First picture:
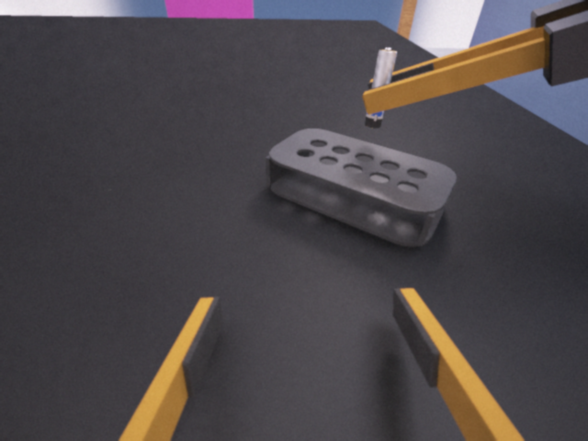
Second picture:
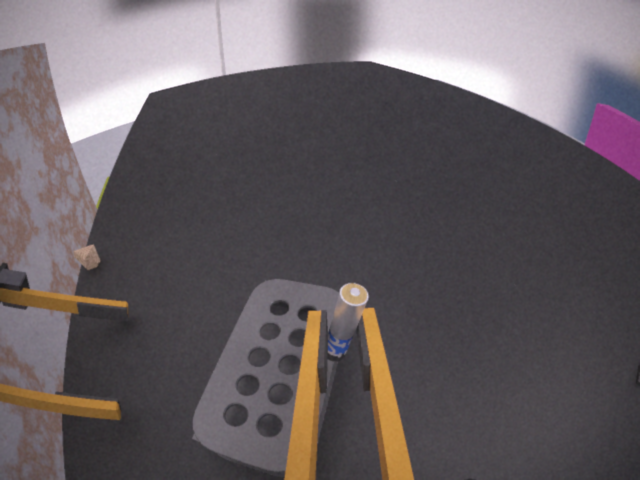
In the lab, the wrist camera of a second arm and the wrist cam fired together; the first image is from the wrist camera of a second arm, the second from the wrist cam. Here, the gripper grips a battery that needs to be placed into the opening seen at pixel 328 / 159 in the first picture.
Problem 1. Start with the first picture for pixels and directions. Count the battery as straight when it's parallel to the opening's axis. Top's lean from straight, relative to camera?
8.9° away from the camera.
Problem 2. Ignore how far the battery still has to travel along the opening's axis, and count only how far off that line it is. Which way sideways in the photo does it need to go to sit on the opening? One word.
left
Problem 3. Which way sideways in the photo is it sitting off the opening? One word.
right
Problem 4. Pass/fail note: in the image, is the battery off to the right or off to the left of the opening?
Off to the right
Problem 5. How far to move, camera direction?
31 mm toward the camera.
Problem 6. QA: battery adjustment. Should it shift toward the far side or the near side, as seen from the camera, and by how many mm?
Near side, 31 mm
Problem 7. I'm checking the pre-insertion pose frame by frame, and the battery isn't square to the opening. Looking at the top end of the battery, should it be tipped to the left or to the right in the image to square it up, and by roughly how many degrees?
To the left, about 1.6°
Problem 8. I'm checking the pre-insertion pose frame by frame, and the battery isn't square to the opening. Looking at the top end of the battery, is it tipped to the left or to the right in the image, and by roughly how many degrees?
To the right, about 1.6°
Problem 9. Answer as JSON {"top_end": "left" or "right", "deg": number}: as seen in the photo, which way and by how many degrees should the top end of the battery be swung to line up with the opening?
{"top_end": "left", "deg": 1.6}
